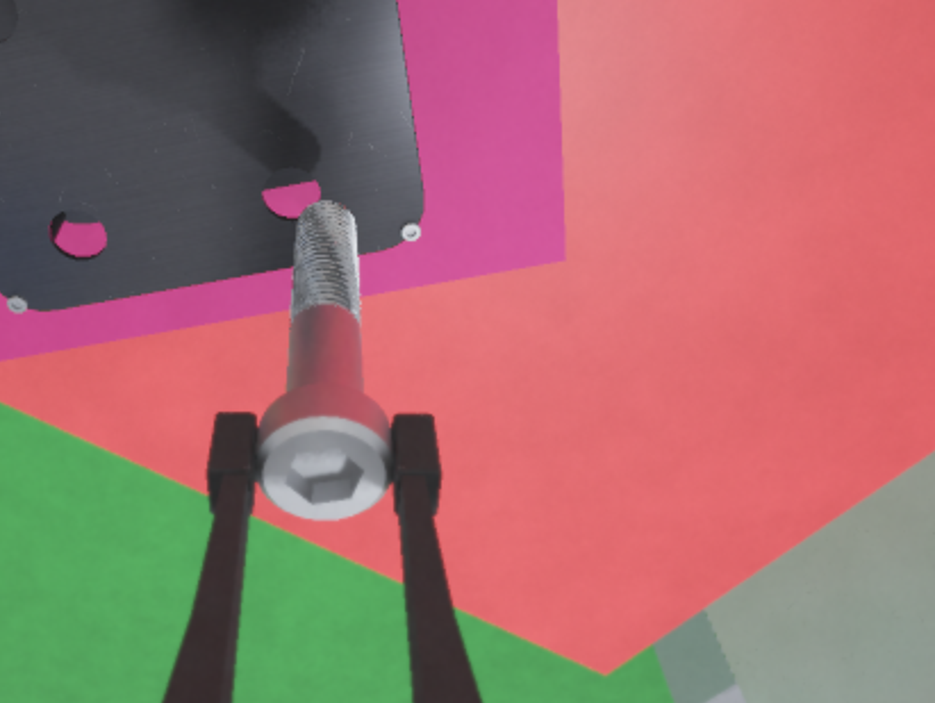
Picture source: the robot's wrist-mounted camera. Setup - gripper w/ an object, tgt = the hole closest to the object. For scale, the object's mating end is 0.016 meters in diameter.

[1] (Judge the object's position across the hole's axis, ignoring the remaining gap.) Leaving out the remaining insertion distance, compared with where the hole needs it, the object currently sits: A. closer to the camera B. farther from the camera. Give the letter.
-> A
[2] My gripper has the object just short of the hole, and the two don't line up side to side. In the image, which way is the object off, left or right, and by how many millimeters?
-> Right, 9.4 mm
